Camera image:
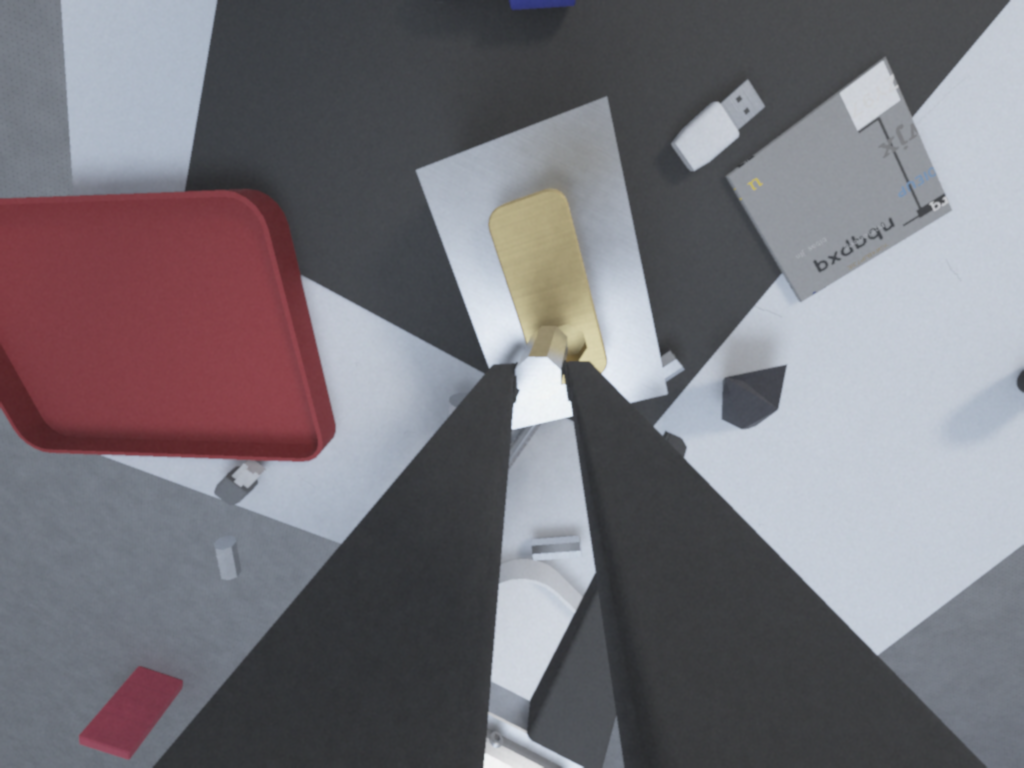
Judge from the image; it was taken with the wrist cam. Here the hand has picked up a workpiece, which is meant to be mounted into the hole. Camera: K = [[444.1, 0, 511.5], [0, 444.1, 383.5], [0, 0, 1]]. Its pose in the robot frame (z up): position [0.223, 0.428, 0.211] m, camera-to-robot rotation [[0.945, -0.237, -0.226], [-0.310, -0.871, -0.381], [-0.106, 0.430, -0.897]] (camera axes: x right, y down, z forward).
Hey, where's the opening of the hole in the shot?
[565, 345]
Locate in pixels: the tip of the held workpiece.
[549, 344]
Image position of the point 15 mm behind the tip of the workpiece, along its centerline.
[544, 359]
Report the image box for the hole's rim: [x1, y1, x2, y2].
[543, 324, 586, 364]
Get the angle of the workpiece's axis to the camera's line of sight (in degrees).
19°
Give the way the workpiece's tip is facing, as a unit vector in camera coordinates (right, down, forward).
[0.18, -0.40, 0.90]
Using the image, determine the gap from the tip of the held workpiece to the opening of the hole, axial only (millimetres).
4.7 mm
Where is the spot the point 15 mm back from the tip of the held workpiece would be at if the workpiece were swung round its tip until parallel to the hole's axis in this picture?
[547, 361]
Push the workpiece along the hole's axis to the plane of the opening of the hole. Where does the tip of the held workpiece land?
[549, 339]
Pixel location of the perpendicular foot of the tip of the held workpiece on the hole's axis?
[565, 350]
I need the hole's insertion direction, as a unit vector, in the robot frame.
[0.00, 0.00, -1.00]
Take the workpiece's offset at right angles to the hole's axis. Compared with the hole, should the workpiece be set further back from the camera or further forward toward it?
Further back
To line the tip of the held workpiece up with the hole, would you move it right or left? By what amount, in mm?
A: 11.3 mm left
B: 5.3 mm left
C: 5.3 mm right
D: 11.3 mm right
C
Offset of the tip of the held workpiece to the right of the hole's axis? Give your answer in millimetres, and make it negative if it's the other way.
-5.3
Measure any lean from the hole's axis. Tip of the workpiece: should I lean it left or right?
Left.
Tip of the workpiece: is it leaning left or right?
Right.
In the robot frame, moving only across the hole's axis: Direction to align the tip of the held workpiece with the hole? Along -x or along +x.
+x
